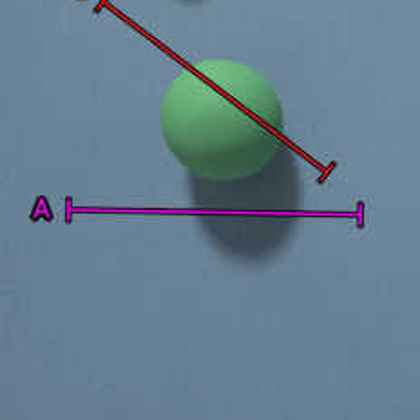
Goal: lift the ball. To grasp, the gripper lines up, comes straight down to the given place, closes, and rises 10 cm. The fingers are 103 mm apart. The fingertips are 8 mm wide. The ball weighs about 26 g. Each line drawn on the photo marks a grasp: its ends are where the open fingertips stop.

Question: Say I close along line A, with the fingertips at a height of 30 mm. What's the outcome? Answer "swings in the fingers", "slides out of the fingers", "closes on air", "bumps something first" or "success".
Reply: closes on air
